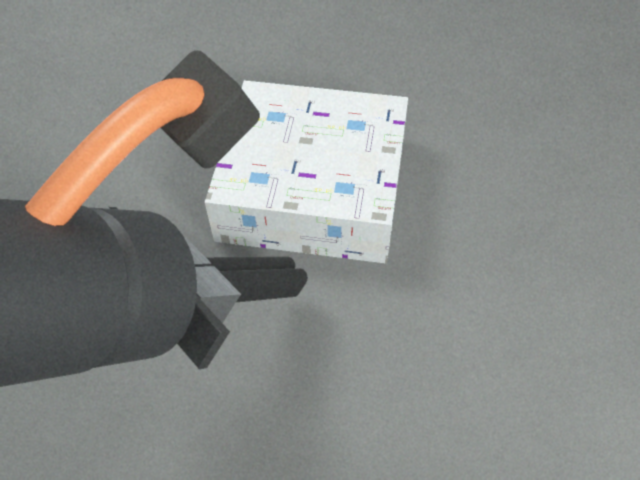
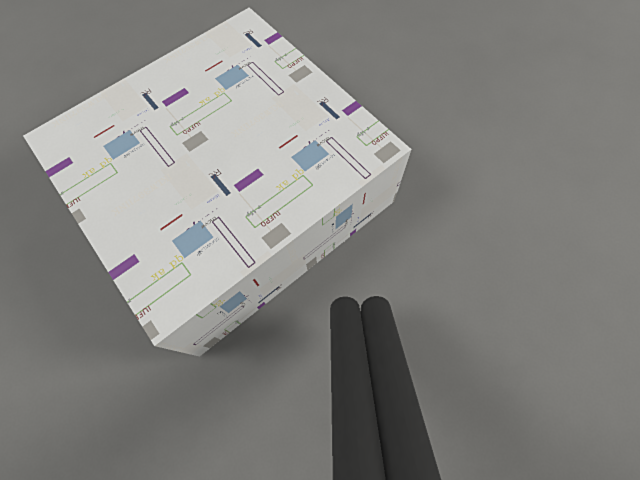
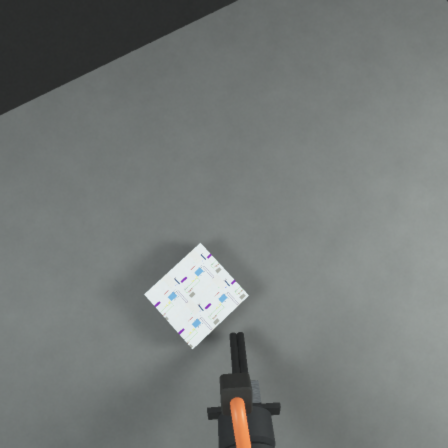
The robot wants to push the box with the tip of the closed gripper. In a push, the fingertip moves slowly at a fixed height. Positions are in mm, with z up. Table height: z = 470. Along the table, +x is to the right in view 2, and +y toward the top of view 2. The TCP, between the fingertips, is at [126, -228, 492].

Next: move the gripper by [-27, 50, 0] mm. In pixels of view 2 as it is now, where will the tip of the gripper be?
[286, 193]

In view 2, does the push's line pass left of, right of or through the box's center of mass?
Right of it

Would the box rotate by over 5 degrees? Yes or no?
Yes

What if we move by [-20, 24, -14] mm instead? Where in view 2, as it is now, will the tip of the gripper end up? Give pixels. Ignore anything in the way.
[305, 265]

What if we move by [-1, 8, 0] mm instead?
[356, 293]

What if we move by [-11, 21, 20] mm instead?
[326, 241]

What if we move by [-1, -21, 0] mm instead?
[359, 381]
